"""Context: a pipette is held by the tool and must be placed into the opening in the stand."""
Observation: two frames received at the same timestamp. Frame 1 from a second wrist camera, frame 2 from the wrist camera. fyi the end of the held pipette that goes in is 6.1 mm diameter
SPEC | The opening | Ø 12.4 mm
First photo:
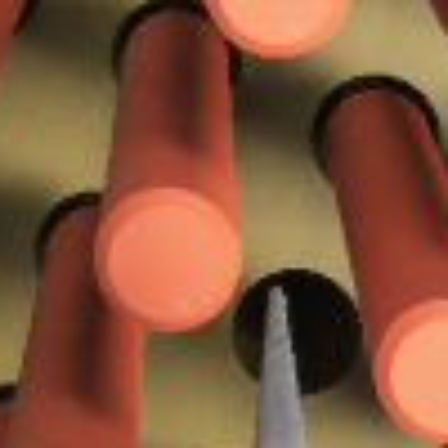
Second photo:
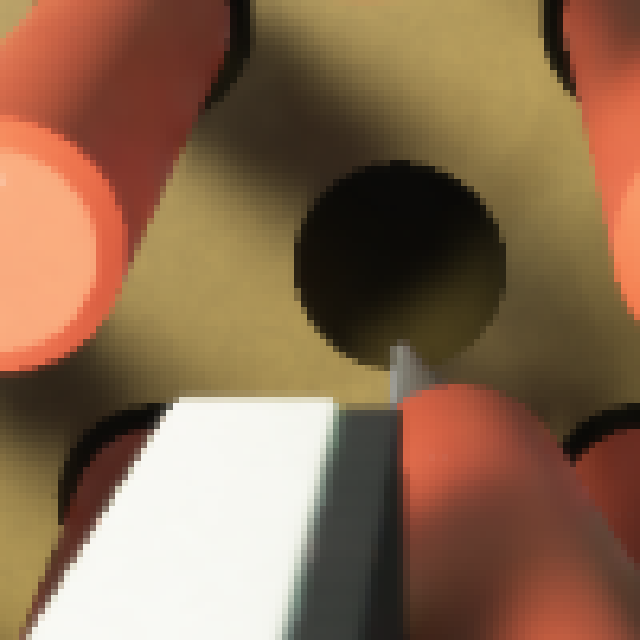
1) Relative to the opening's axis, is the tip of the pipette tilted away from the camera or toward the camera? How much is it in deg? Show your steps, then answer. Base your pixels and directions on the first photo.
Tip at (276, 293)
20 mm back along its center line: (278, 392)
If it were straight, that would be at (284, 366)
The difference has a component of 26.3 px away from the camera
At about 11.41 px/mm, that's 26.3 / 11.41 = 2.3 mm
Its back end leans asin(2.3 / 20) = 7° that way, so its tip points toward the camera
Final answer: toward, 7°

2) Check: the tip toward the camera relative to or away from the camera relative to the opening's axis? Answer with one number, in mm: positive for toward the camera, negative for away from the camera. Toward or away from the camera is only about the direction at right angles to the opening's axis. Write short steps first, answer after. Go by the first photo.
Tip at (276, 293), opening at (296, 332)
Gap along the axis ≈ 1.7 mm
Pushed straight in, it lands at (275, 288)
Its miss has a component of 46.2 px toward the camera
Scale that way ≈ 10.32 px/mm
Offset = 46.2 / 10.32 = 4.5 mm
Final answer: 4.5
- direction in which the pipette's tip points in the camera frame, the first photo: [0.09, -0.19, 0.98]
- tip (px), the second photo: (402, 353)
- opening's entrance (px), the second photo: (400, 267)
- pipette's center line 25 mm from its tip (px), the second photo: (428, 419)
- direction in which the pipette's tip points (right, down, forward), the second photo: [-0.10, -0.22, 0.97]
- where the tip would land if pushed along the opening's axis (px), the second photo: (403, 347)

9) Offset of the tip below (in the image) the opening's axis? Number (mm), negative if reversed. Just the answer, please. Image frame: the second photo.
4.7

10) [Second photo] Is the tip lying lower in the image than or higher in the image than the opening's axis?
lower
